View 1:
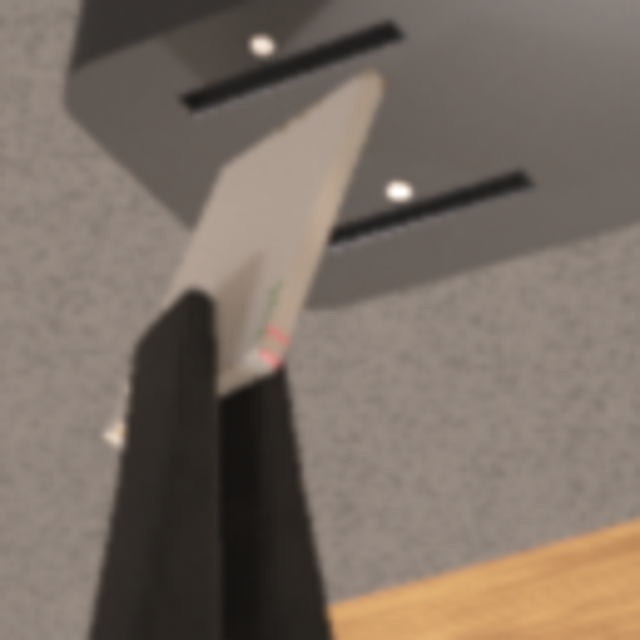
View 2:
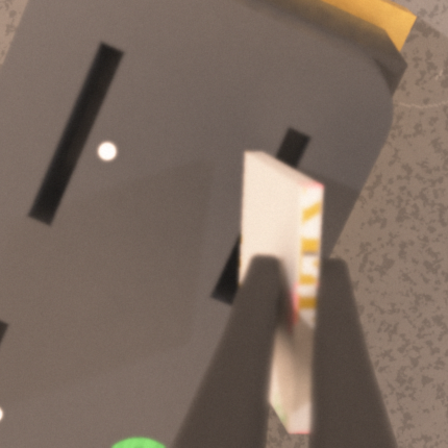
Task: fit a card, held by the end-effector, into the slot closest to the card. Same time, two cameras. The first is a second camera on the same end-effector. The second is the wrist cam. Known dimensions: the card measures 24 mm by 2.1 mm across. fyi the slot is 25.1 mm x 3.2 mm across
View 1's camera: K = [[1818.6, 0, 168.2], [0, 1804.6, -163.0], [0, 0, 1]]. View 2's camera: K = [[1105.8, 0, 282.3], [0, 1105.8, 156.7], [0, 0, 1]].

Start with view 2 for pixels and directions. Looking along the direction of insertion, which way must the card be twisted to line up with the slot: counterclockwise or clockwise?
clockwise

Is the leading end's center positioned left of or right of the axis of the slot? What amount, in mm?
Left, 0.6 mm

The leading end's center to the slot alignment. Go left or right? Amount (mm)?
Right, 0.6 mm

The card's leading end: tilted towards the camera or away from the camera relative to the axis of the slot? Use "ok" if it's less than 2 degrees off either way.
Away

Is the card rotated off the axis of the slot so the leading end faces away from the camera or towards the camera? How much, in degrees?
Away, 8 degrees

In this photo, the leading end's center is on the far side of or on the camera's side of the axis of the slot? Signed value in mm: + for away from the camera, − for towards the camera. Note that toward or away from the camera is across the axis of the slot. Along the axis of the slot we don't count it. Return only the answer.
+1.9

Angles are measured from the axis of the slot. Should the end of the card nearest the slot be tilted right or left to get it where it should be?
right

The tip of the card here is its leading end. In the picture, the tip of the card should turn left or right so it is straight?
right
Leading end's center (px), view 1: (301, 125)
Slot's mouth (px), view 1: (288, 70)
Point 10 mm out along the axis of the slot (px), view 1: (281, 151)
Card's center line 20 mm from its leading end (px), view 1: (233, 289)
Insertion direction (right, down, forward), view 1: [0.11, -0.67, 0.73]
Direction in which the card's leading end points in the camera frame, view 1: [0.35, -0.61, 0.71]
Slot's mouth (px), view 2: (260, 219)
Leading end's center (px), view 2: (249, 248)
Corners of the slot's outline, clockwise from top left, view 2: (289, 127), (311, 138), (232, 307), (210, 297)
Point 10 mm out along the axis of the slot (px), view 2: (255, 240)
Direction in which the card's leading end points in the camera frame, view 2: [-0.20, -0.11, 0.97]
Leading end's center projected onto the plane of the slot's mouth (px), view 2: (252, 232)
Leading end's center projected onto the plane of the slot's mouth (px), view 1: (305, 65)

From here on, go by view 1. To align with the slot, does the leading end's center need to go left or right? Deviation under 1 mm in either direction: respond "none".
Left
